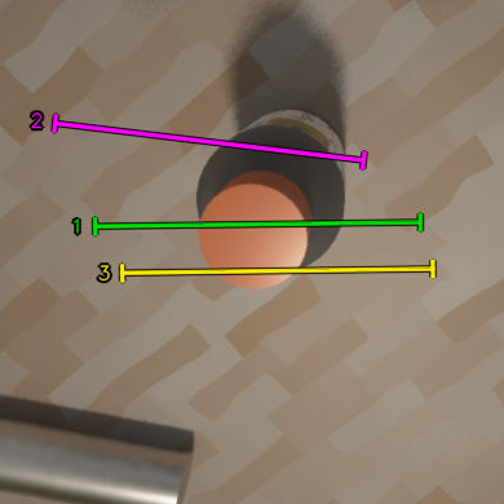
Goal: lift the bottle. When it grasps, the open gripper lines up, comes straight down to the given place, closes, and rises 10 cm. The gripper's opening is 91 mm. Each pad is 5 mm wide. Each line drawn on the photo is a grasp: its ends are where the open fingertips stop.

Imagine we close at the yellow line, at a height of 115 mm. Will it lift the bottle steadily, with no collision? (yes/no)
no
